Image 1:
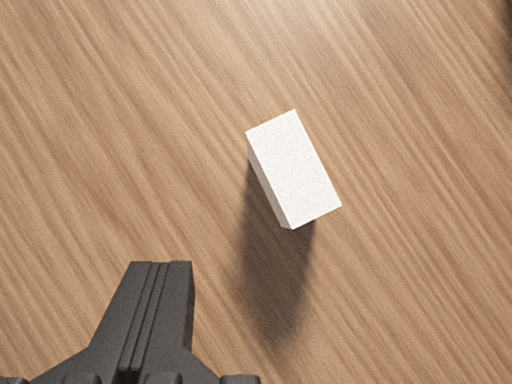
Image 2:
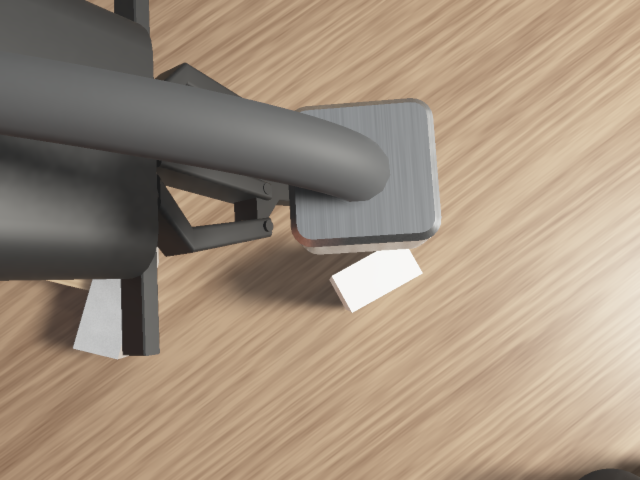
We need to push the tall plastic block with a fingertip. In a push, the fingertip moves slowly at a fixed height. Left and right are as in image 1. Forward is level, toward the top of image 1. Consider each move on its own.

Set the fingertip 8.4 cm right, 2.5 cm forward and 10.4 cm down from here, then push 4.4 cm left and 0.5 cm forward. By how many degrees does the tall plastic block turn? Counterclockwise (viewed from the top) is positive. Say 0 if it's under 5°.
-44

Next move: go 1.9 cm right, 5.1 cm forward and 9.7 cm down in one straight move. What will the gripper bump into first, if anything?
The tall plastic block

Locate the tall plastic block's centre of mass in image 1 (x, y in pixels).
[286, 177]

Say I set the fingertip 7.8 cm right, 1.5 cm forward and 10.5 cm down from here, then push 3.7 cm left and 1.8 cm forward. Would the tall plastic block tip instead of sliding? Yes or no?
No

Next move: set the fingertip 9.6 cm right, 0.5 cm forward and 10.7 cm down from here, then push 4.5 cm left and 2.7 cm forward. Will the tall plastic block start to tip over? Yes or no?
No
